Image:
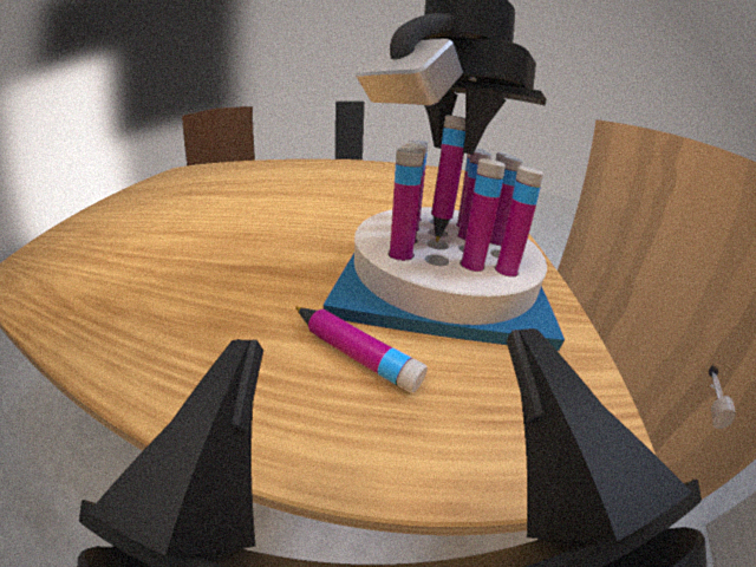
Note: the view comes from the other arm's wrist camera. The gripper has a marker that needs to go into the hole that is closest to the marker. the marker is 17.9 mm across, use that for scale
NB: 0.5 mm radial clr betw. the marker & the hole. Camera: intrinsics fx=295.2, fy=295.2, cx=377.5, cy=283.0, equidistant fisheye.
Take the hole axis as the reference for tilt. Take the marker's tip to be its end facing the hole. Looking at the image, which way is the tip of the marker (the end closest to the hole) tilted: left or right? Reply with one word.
left

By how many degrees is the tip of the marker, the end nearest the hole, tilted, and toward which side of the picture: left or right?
2° to the left

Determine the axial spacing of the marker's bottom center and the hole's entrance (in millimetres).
2.6 mm

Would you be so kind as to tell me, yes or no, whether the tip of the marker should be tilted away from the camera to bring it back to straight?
Yes

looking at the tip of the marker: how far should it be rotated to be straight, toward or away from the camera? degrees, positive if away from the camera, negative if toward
+5°

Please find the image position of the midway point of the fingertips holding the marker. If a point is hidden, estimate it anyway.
(453,151)

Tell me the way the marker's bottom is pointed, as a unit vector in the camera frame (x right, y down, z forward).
[-0.10, 0.87, 0.48]

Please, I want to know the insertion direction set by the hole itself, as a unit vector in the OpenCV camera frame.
[-0.04, 0.84, 0.54]

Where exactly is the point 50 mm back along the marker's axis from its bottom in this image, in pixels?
(447,182)

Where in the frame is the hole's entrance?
(437,244)

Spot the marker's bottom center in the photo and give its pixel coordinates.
(436,242)

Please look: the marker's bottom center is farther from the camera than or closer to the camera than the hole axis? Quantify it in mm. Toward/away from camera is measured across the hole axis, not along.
Hard to tell from this view: probably between 6.0 mm closer and 5.0 mm farther. I'd look again from closer, or from another side.
